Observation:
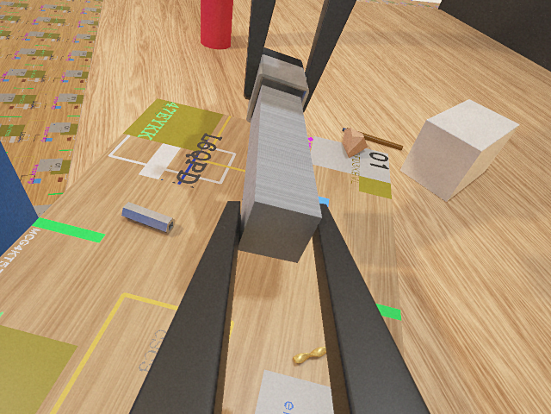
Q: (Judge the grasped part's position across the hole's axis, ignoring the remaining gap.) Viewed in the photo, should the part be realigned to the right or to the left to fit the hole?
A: Right

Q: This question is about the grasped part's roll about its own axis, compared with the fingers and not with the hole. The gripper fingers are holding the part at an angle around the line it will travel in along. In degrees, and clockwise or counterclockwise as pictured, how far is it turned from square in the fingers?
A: 16 degrees, clockwise
